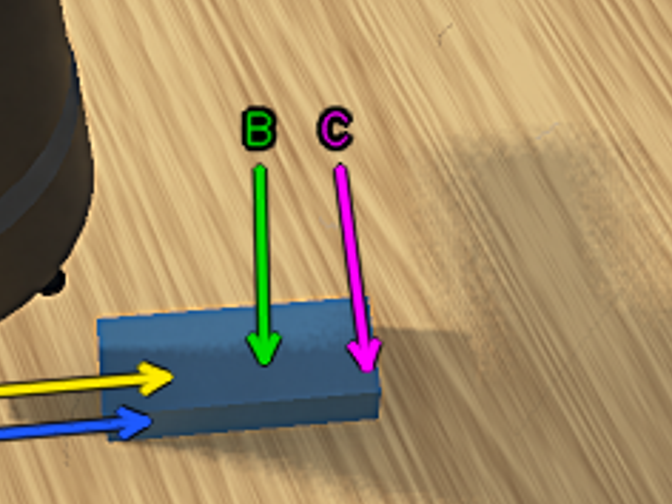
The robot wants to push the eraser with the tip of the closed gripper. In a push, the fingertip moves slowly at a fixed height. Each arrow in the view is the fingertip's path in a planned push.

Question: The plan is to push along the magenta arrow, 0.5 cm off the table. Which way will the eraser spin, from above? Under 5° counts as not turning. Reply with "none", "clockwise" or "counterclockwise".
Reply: clockwise
